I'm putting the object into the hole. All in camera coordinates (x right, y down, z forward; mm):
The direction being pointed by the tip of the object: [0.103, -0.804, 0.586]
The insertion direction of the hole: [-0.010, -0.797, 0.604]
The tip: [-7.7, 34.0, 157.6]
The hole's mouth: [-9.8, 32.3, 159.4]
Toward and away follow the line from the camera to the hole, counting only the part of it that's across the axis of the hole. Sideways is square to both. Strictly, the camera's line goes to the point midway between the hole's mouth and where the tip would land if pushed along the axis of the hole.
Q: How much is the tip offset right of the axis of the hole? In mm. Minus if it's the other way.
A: +2
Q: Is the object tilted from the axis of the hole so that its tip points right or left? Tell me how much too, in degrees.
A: 6° right
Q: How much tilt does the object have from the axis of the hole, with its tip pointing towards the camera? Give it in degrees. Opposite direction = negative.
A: +1
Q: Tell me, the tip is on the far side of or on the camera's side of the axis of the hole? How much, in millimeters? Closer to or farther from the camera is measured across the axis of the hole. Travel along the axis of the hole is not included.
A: 1 mm to the camera's side
